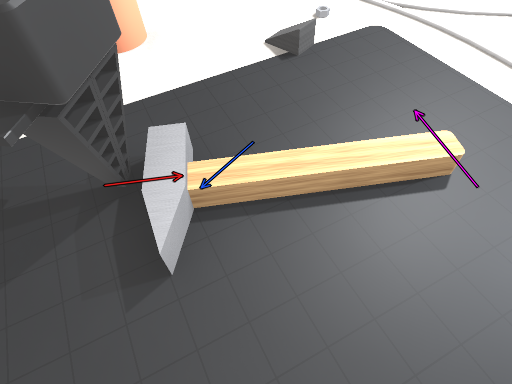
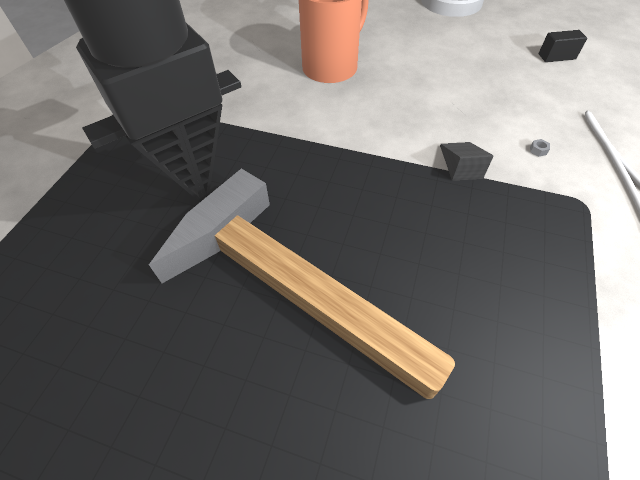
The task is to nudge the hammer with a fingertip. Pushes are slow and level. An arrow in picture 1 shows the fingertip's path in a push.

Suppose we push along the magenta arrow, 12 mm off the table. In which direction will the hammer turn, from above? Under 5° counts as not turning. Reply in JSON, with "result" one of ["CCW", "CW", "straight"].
{"result": "CCW"}

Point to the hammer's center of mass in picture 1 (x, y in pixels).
(186, 179)
